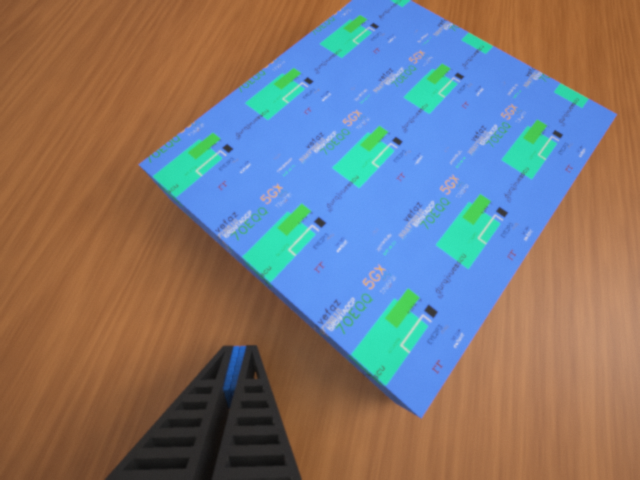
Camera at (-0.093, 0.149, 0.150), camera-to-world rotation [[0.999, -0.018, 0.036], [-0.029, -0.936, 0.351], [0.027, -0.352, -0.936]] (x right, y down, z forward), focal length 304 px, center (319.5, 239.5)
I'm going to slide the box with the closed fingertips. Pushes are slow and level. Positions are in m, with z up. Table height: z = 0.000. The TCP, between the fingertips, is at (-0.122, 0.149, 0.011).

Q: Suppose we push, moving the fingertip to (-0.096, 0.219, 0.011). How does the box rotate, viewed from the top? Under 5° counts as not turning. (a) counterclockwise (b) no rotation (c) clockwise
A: c

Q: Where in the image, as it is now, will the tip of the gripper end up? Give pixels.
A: (301, 206)

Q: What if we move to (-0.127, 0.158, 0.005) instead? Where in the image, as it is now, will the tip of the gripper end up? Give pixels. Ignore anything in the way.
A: (235, 333)

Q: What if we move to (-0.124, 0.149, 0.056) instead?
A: (201, 356)

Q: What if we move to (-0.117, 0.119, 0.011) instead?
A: (250, 437)

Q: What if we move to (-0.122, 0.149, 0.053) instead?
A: (211, 356)

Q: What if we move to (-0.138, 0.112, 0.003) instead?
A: (200, 453)

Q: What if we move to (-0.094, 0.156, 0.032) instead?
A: (306, 332)
